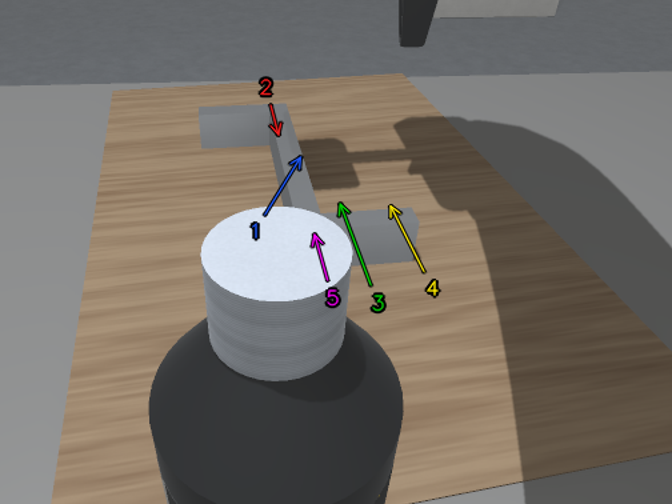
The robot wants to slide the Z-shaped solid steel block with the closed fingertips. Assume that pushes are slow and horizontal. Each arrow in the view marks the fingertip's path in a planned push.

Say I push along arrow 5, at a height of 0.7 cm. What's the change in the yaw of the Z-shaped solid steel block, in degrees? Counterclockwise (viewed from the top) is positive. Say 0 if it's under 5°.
0
